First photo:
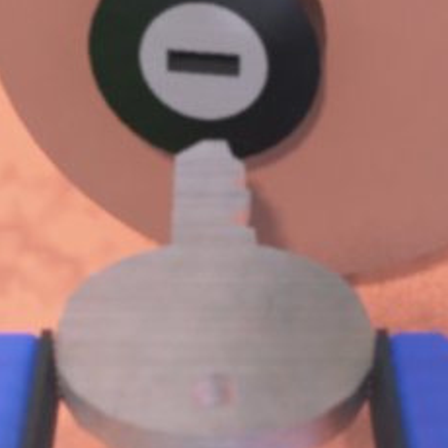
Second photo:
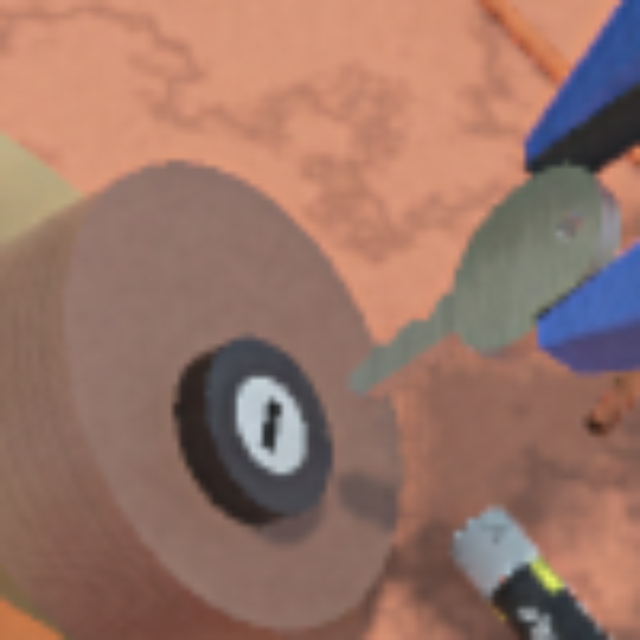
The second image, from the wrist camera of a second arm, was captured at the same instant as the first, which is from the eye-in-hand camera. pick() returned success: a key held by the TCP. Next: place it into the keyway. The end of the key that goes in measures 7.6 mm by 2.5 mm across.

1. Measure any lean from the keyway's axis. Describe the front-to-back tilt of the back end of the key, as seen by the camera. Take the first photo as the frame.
Leaning toward the camera
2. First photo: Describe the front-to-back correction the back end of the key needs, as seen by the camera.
Leaning away from the camera
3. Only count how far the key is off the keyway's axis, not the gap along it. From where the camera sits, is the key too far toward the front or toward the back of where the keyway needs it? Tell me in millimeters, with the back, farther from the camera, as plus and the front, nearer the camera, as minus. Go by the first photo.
+1.4 mm
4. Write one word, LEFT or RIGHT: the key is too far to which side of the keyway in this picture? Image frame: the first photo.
RIGHT
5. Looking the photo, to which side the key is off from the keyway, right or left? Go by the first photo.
Right
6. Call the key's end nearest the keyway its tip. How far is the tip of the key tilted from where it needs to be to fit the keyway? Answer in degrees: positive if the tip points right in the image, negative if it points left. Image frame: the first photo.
-7.1°
